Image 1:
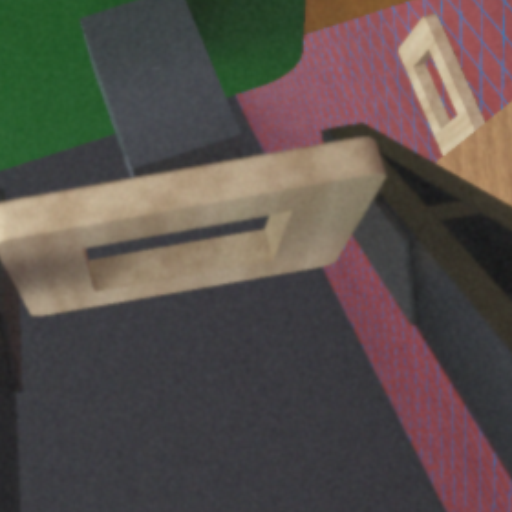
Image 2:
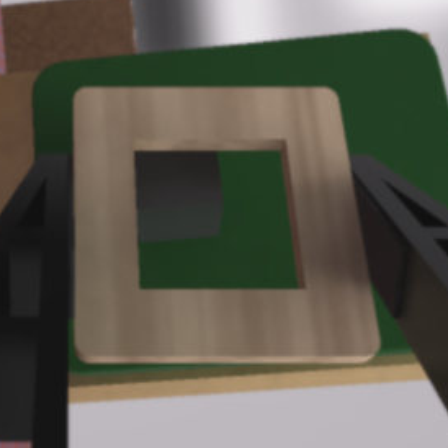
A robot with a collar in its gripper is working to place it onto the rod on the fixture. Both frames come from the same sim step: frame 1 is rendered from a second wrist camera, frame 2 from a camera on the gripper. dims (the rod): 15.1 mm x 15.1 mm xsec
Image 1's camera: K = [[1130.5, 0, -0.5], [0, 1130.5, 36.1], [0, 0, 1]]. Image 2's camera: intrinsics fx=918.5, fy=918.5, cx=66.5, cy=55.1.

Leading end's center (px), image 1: [177, 221]
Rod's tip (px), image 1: [189, 174]
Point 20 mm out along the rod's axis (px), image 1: [241, 309]
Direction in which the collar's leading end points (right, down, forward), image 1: [-0.14, -0.89, 0.43]
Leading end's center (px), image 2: [212, 221]
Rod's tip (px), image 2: [173, 162]
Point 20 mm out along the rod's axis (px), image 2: [171, 121]
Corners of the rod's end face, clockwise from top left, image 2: [125, 124], [212, 116], [223, 201], [132, 209]
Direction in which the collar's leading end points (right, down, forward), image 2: [0.00, 0.52, 0.86]
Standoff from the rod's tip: 11 mm
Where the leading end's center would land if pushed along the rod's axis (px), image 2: [210, 237]
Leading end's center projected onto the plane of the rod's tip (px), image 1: [149, 143]

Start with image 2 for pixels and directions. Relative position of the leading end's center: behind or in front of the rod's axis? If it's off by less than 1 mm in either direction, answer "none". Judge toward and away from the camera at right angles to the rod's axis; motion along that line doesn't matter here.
In front

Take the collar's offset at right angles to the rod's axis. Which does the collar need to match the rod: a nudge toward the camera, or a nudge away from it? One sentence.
It needs a nudge away from the camera.

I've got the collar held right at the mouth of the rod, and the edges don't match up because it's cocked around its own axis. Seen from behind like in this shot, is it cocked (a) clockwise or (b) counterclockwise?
a

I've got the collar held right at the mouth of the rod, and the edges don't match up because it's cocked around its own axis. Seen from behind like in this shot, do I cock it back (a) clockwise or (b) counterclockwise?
b

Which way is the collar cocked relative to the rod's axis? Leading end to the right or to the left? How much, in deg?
6° left

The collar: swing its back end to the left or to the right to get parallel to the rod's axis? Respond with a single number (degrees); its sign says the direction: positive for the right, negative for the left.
-6

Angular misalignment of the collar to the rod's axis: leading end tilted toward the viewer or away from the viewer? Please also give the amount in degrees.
8° toward

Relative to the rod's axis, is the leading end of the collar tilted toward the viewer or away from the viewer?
Toward

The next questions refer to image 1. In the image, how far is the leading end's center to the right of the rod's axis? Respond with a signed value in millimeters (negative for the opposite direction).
-4

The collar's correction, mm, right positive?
4 mm
